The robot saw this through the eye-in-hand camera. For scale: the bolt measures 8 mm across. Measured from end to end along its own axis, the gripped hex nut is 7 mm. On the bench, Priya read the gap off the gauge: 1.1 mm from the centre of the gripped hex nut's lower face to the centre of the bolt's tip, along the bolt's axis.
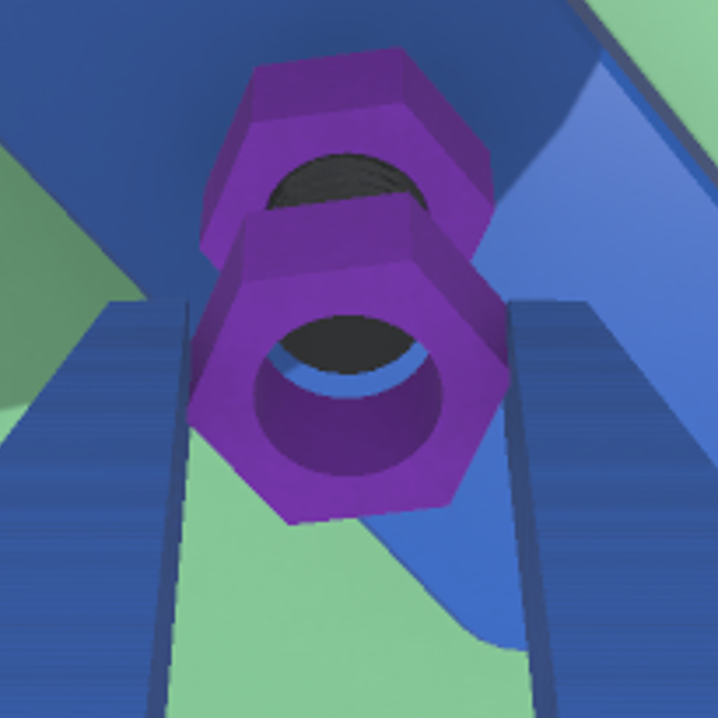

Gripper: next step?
It's lined up and straight, so slide it straight on.
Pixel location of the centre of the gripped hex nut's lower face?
[347, 320]
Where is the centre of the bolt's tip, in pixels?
[346, 306]
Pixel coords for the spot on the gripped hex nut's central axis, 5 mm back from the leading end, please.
[347, 376]
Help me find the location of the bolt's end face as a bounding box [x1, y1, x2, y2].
[265, 234, 428, 376]
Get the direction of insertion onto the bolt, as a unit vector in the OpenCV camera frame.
[0.00, -0.53, 0.85]
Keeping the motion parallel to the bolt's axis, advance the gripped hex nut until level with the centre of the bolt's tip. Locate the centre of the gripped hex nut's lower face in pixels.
[347, 308]
